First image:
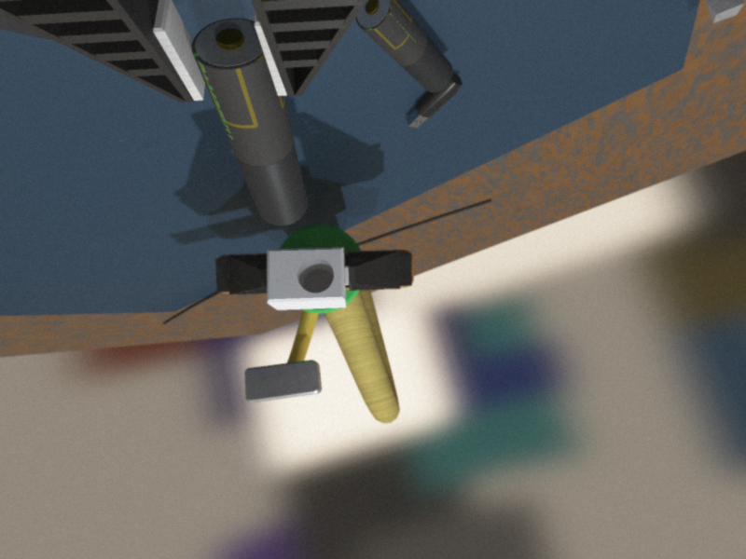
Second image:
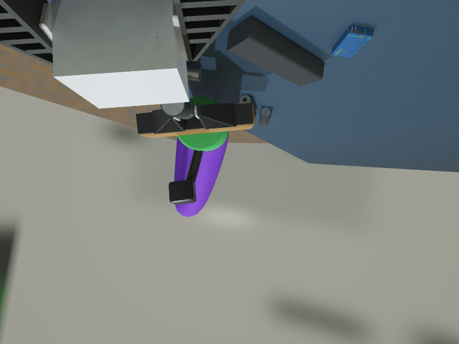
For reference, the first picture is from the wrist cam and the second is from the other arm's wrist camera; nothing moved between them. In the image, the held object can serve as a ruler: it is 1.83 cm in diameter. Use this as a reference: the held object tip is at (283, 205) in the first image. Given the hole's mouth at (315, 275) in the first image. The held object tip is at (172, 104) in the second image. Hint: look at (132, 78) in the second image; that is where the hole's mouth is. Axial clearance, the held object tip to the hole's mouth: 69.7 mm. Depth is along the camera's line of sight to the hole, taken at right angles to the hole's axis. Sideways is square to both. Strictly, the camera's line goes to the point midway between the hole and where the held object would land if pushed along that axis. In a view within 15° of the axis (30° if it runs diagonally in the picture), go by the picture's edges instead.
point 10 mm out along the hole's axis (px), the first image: (314, 271)
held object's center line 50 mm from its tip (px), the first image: (247, 94)
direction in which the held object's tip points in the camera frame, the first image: [-0.01, 0.43, 0.90]
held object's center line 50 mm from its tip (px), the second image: (183, 108)
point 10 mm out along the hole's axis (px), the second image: (139, 87)
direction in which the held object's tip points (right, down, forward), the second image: [0.02, 0.17, -0.99]
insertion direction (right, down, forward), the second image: [0.03, -0.09, -1.00]
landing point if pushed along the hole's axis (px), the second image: (143, 52)
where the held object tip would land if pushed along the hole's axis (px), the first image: (304, 252)
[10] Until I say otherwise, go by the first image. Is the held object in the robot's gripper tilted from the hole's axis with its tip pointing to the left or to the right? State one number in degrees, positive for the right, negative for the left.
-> +2
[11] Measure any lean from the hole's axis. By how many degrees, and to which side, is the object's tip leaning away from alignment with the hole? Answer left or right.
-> 2 degrees, right
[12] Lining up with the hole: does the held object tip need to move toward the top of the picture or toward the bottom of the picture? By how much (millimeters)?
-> down, 12.2 mm
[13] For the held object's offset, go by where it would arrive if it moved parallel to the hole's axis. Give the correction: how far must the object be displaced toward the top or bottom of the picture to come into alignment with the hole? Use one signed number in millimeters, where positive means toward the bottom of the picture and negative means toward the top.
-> +12.2 mm
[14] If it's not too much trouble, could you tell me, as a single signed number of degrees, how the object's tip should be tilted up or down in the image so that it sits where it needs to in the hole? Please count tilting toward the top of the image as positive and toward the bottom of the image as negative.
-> +15°
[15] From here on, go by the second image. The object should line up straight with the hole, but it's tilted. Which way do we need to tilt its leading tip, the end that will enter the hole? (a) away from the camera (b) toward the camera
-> a
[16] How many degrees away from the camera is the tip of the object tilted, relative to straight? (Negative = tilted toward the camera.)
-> -12°
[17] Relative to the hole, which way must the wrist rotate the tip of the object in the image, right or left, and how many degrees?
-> Right, 9 degrees
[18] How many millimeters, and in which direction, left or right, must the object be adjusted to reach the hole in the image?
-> 11.2 mm, left
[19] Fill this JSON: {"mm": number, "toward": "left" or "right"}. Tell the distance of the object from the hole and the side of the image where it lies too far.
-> {"mm": 11.2, "toward": "right"}
